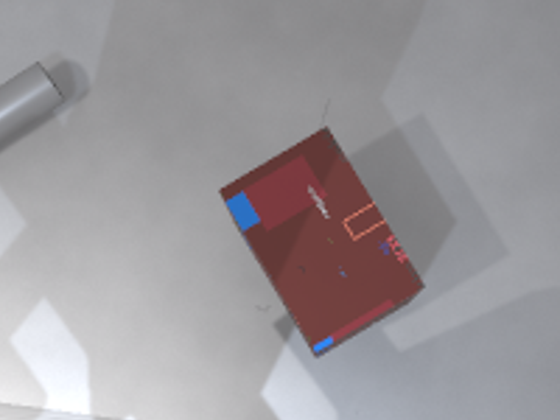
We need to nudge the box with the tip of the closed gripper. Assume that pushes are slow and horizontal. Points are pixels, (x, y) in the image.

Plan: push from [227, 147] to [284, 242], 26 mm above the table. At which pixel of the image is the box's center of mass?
[321, 252]

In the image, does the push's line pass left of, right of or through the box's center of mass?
Left of it

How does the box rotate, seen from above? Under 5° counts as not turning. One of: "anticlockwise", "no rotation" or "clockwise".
anticlockwise
